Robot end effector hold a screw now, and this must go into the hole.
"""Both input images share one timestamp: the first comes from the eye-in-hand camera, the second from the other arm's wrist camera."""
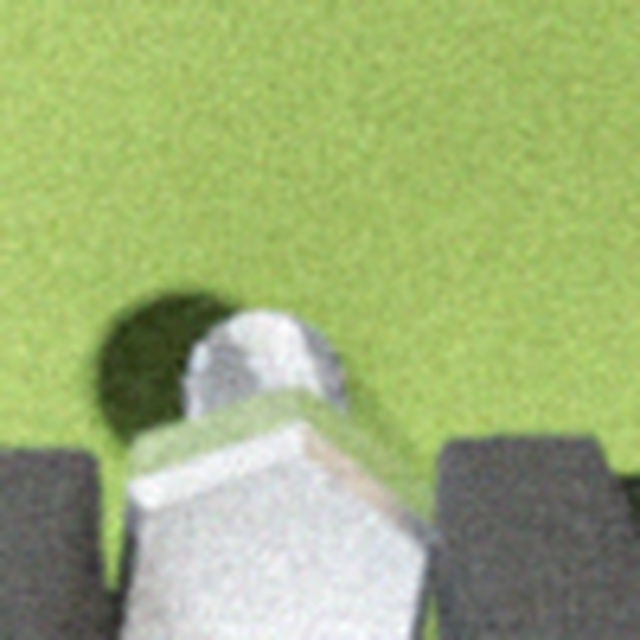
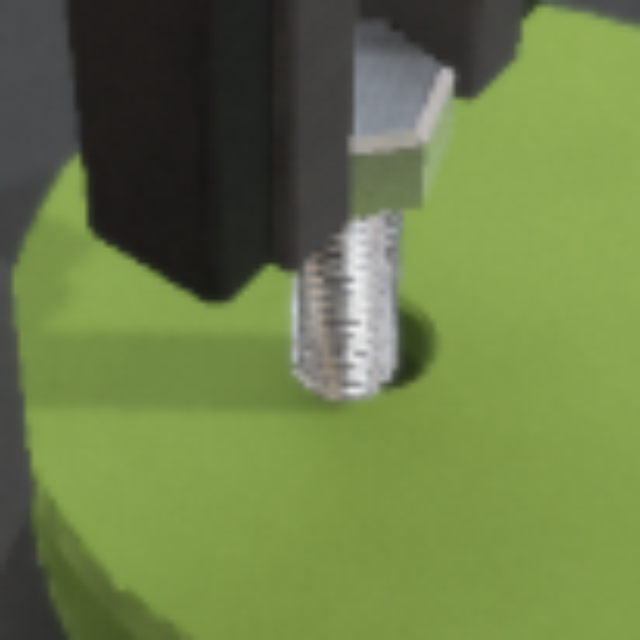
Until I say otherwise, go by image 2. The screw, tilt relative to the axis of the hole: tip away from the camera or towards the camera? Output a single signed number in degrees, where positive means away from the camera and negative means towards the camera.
0
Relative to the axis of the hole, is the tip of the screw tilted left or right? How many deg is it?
1° left
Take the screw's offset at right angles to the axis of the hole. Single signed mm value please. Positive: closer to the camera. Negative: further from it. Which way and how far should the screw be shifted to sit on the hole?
-3.4
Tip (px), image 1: [266, 387]
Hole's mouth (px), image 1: [186, 387]
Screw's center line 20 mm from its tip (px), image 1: [269, 513]
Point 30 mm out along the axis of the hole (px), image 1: [172, 598]
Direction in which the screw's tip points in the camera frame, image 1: [0.01, -0.32, 0.95]
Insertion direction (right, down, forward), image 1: [0.01, -0.33, 0.94]
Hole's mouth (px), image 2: [371, 341]
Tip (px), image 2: [344, 364]
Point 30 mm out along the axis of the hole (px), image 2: [378, 71]
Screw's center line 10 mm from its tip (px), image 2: [346, 282]
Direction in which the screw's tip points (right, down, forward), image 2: [-0.05, 0.63, 0.77]
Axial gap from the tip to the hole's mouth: 1.2 mm
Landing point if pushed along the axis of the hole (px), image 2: [344, 374]
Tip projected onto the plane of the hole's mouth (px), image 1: [266, 380]
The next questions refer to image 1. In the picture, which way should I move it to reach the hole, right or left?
left
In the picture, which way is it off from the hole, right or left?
right
